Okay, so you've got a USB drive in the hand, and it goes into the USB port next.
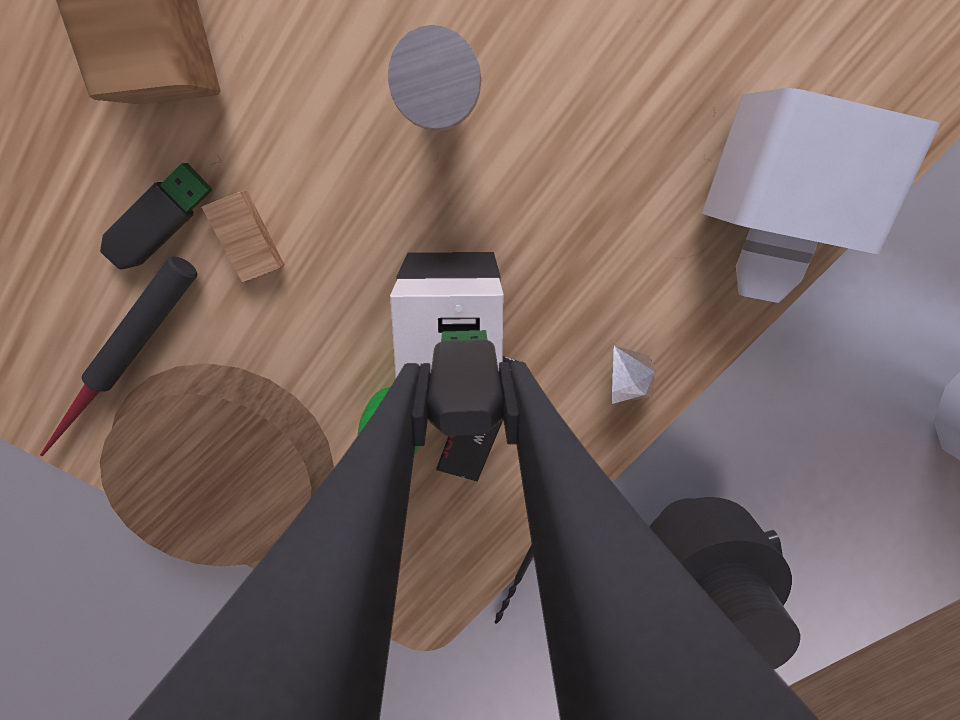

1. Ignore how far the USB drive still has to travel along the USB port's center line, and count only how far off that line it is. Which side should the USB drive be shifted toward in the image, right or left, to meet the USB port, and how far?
Left, 2 mm
